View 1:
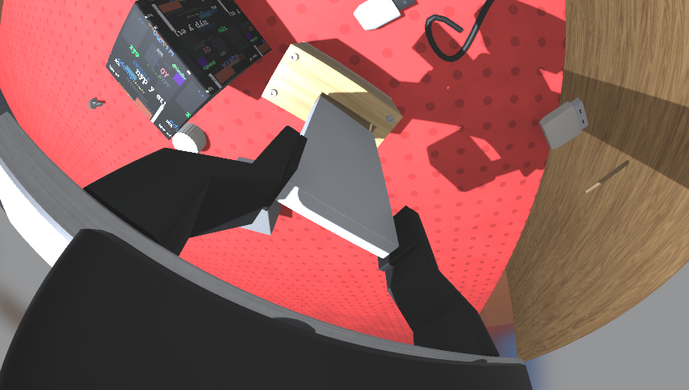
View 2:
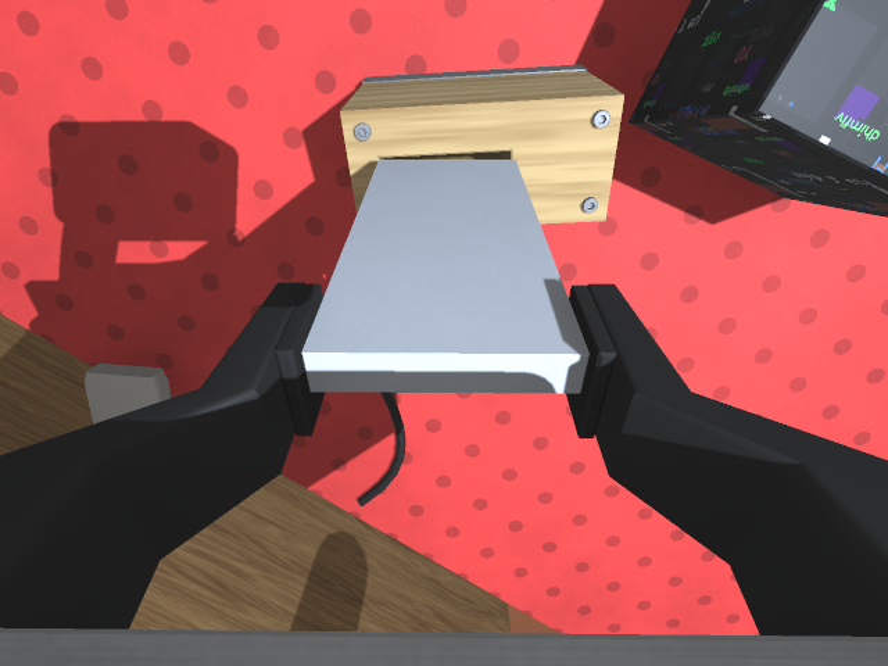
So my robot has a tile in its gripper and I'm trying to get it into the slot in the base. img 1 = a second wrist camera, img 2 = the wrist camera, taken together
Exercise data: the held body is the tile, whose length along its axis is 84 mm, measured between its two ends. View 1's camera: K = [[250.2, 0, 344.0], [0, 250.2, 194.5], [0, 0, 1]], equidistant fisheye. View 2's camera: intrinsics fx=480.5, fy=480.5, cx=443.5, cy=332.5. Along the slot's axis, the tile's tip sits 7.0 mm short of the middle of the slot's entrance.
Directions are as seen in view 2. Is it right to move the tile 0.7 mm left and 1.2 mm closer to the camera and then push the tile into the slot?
Not yet. That move goes the wrong way. Roll the tile 3° counterclockwise, as seen from its rear end. Shift the tile 0.7 mm left and 1.2 mm farther from the camera. Then guide it straight in.
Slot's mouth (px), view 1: (346, 114)
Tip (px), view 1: (344, 119)
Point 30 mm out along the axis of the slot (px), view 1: (346, 134)
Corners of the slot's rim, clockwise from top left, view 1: (322, 92), (376, 127), (368, 136), (315, 102)
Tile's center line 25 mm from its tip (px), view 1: (343, 136)
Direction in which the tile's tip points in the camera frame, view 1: [0.01, -0.59, 0.81]
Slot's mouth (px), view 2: (444, 168)
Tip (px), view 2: (447, 172)
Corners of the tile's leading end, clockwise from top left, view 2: (379, 159), (515, 159), (513, 184), (381, 184)
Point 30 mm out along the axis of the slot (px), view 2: (443, 207)
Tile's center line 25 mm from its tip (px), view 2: (446, 206)
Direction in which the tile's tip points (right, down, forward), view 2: [0.01, -0.59, 0.81]
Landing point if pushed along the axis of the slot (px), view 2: (447, 164)
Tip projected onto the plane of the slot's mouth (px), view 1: (344, 115)
